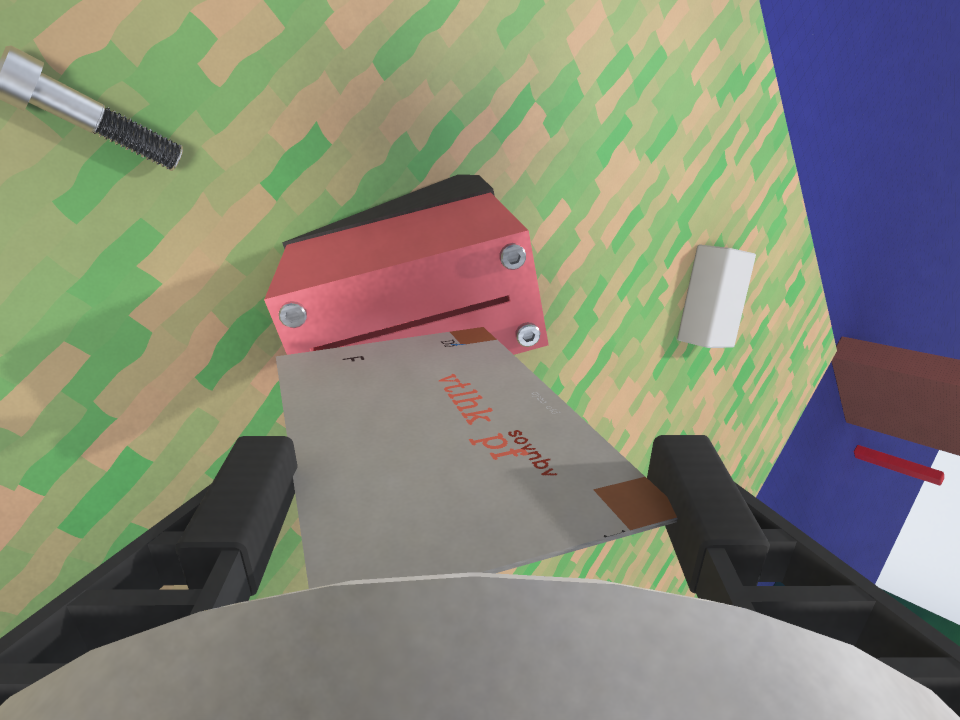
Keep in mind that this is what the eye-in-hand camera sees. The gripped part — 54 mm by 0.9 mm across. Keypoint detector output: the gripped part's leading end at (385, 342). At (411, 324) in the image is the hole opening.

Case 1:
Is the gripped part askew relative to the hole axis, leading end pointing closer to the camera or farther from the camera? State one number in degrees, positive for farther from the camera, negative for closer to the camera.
2
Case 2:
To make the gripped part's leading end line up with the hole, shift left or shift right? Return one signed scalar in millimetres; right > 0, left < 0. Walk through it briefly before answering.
Leading end at (385, 342), hole at (411, 324)
Gap along the axis ≈ 6.8 mm
Pushed straight in, it lands at (384, 331)
Its miss has a component of 27.8 px left
Scale that way ≈ 3.76 px/mm
Offset = 27.8 / 3.76 = 7.4 mm
Answer: 7.4
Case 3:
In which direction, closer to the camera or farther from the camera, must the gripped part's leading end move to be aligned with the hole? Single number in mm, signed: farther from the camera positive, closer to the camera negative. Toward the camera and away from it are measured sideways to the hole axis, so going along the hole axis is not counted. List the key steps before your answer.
Leading end at (385, 342), hole at (411, 324)
Gap along the axis ≈ 6.8 mm
Pushed straight in, it lands at (384, 331)
Its miss has a component of 3.4 px farther from the camera
Scale that way ≈ 3.43 px/mm
Offset = 3.4 / 3.43 = 1.0 mm
Answer: -1.0
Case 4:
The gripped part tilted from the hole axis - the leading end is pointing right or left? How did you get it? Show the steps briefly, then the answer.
Leading end at (385, 342)
50 mm back along its center line: (441, 435)
If it were straight, that would be at (394, 453)
The difference has a component of 49.0 px right
At about 5.44 px/mm, that's 49.0 / 5.44 = 9.0 mm
Its tail end leans asin(9.0 / 50) = 10° that way, so its leading end points left
Answer: Left
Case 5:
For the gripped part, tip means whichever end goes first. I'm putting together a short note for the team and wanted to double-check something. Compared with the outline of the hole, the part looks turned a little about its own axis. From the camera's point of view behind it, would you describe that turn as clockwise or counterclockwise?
Clockwise
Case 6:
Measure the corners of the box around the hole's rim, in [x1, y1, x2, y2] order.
[312, 296, 507, 353]
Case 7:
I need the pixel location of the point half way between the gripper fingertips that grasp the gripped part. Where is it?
(473, 458)
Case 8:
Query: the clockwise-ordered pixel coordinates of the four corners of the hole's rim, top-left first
(312, 348), (506, 296), (507, 302), (314, 353)
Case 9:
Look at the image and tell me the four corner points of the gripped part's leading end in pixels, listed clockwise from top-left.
(281, 355), (478, 327), (478, 330), (282, 358)
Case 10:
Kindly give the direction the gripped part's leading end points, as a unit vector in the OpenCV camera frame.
[-0.35, -0.37, 0.86]
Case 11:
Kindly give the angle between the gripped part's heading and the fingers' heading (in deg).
20°
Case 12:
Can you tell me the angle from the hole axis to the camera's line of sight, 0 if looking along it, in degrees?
23°
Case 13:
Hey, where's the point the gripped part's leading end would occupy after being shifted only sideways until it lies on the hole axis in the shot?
(413, 335)
